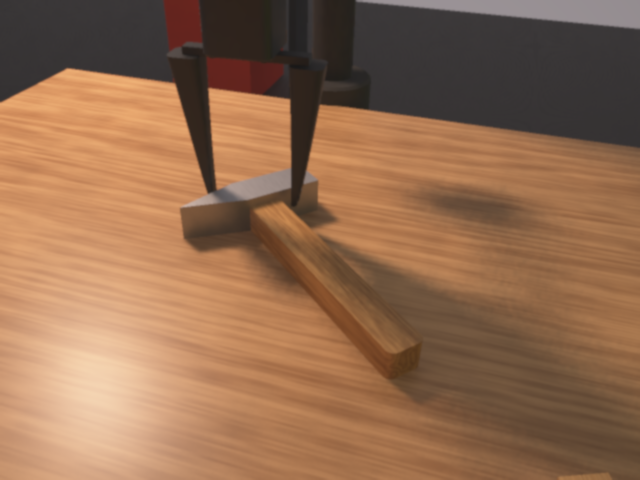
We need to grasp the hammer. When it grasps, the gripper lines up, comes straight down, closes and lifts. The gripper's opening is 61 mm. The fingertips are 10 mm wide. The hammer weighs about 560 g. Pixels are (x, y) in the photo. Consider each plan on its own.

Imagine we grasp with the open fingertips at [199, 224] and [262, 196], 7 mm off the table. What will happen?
A finger hits the hammer on the way in.

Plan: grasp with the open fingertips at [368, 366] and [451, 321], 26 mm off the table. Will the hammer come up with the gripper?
No
